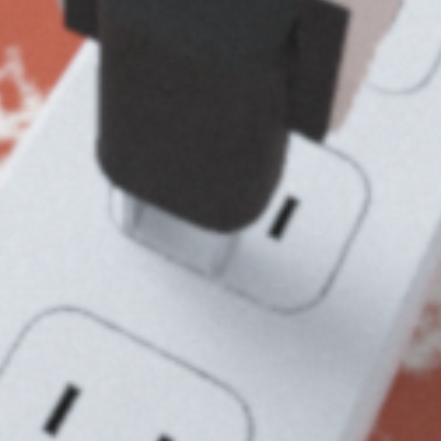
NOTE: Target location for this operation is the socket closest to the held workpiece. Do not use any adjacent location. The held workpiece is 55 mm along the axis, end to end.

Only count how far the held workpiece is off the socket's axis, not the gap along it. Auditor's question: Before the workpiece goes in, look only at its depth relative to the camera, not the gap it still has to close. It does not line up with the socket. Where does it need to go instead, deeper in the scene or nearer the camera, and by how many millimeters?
Deeper in the scene, 7 mm
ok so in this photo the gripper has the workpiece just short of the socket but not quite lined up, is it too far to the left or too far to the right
too far to the left
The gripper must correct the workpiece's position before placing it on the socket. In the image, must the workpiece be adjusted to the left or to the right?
To the right
